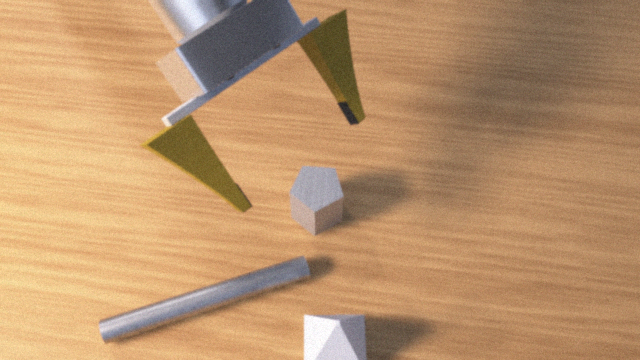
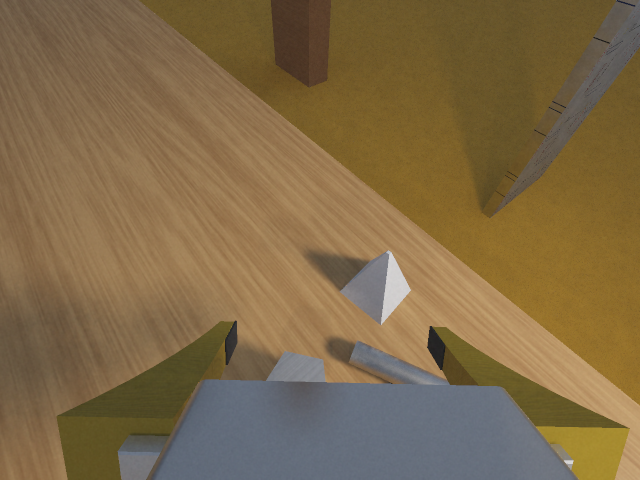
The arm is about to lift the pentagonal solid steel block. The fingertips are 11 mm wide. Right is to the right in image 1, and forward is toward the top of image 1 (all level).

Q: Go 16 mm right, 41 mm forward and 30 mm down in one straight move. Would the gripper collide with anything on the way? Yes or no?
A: No
